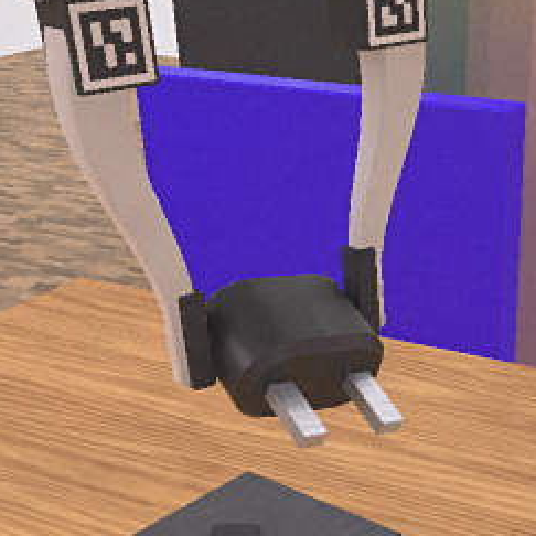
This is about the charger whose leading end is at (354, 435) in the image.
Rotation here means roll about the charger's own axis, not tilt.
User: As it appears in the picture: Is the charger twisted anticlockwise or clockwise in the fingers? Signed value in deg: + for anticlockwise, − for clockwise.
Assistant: -10.4
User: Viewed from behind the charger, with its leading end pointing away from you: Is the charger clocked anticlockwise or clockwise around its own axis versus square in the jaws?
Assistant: anticlockwise
